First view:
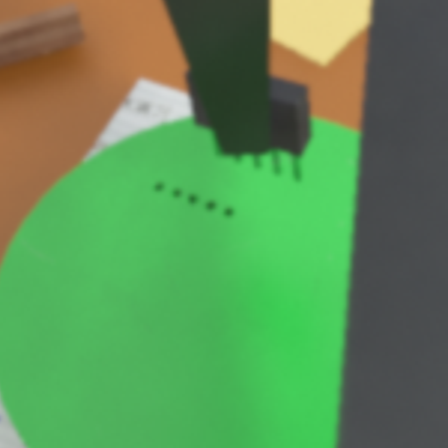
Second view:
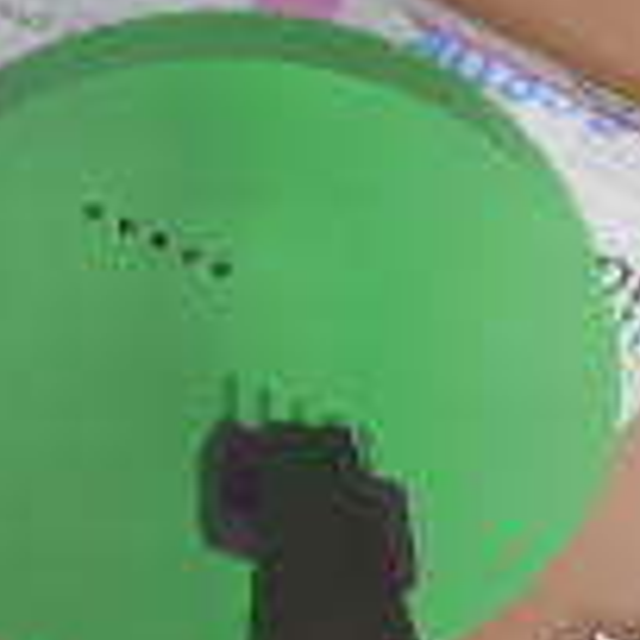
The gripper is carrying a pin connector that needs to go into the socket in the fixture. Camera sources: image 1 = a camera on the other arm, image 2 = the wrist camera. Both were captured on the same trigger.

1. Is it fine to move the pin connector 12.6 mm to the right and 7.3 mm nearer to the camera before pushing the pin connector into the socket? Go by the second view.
Not yet. That move goes the wrong way. Shift the pin connector 12.6 mm to the left and 7.3 mm nearer to the camera. Then push it straight in.
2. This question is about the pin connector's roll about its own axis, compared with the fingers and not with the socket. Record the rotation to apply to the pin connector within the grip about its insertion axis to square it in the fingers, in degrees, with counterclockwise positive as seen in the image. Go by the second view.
+25°
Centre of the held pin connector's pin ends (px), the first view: [258, 166]
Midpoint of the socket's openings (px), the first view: [192, 198]
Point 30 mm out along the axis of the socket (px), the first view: [169, 89]
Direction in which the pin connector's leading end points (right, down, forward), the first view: [0.01, 0.73, 0.69]
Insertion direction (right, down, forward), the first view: [0.01, 0.73, 0.69]
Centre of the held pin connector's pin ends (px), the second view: [297, 405]
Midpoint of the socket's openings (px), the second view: [158, 241]
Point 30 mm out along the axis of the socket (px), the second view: [156, 432]
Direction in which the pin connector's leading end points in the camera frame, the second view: [-0.04, -0.62, 0.79]
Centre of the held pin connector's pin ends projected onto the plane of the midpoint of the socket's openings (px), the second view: [289, 299]
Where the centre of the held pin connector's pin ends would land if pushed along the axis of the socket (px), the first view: [267, 225]
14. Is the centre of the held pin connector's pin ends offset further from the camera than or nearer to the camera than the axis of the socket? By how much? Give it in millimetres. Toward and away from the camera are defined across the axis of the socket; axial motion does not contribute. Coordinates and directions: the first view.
Nearer, 8.5 mm
